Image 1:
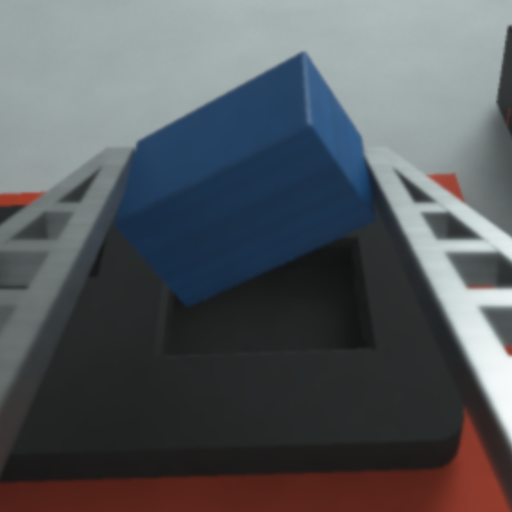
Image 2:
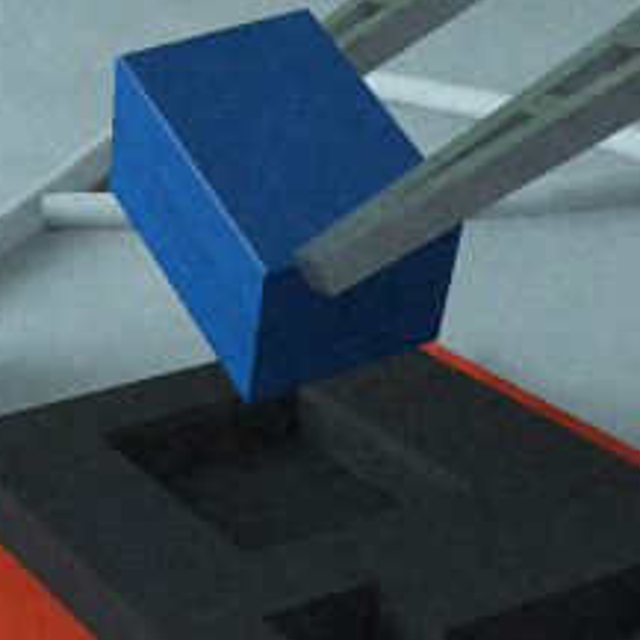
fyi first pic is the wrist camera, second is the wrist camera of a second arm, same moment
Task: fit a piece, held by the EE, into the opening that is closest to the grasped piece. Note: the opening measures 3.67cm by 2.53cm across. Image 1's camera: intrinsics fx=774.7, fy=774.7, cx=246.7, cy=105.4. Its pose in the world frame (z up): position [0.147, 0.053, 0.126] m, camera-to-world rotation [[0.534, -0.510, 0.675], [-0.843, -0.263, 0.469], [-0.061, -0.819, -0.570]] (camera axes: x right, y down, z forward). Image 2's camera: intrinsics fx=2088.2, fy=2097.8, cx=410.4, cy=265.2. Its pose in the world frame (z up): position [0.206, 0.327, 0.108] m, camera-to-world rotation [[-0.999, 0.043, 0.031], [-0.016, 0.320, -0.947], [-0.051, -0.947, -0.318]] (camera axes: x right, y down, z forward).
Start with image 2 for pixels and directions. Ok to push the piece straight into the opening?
Not yet. Tilt the piece's rear end 8 deg left and 28 deg to the far side, pivoting on its lower end. Shift the piece 1.0 mm left and 4.7 mm to the near side. Then guide it straight in.

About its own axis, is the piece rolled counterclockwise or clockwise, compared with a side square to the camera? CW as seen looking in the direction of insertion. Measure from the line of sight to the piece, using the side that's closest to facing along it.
Counterclockwise
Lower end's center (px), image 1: (278, 220)
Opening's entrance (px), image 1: (262, 293)
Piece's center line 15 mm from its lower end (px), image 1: (231, 157)
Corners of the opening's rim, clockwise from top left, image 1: (172, 249), (352, 241), (368, 344), (160, 351)
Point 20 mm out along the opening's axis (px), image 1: (257, 215)
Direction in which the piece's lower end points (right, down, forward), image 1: [0.54, 0.74, 0.41]
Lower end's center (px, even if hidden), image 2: (270, 265)
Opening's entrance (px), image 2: (275, 458)
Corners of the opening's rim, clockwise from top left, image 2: (108, 434), (297, 384), (456, 483), (250, 546)
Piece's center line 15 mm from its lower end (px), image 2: (282, 168)
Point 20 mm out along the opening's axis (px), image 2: (263, 291)
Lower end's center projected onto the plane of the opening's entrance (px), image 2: (283, 441)
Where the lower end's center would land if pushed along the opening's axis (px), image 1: (283, 304)

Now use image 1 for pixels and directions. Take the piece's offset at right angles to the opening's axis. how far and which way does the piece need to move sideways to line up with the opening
3.7 mm left

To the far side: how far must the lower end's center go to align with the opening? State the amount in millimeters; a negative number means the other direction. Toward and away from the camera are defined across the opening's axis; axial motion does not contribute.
+3.1

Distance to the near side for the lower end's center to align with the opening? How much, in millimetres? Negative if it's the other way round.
-3.1
